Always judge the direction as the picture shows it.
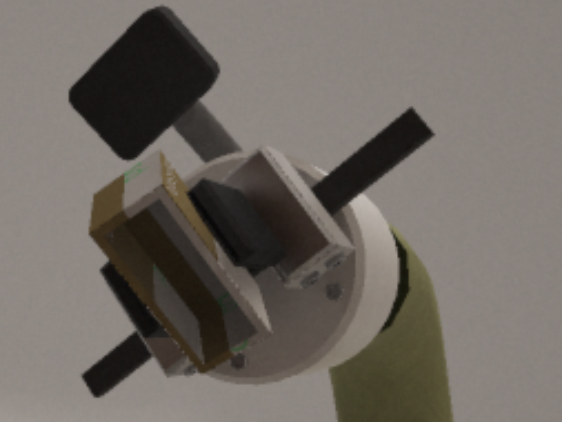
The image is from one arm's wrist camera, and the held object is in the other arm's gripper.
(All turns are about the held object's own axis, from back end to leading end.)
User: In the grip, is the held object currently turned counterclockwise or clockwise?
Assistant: clockwise
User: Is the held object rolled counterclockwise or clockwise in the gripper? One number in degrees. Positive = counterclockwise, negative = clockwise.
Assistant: -8.8
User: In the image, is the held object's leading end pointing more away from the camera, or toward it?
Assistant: toward
